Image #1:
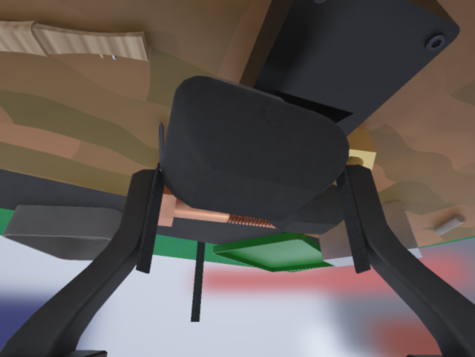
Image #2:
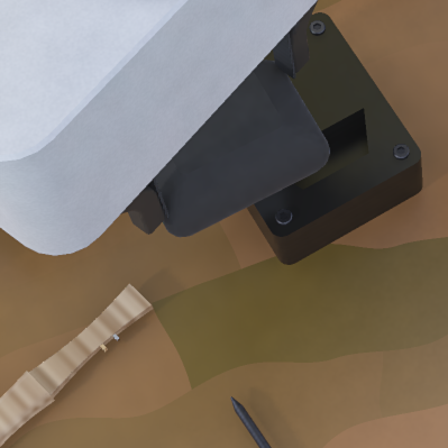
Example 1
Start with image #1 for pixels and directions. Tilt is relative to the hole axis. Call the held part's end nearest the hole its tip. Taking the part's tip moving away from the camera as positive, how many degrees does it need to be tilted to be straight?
-2.3°

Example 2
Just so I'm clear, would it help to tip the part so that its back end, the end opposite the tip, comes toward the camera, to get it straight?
No

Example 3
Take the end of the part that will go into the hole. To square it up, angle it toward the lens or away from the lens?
Toward the lens

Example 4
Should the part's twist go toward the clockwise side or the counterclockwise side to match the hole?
counterclockwise

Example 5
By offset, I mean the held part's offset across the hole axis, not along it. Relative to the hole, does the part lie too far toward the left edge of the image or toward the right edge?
It lies too far toward the left edge.

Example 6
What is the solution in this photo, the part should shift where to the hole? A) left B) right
B

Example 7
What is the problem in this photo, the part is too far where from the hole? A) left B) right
A

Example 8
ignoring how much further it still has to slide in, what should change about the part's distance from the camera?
make it farther

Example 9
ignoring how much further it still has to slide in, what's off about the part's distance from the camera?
it's too close
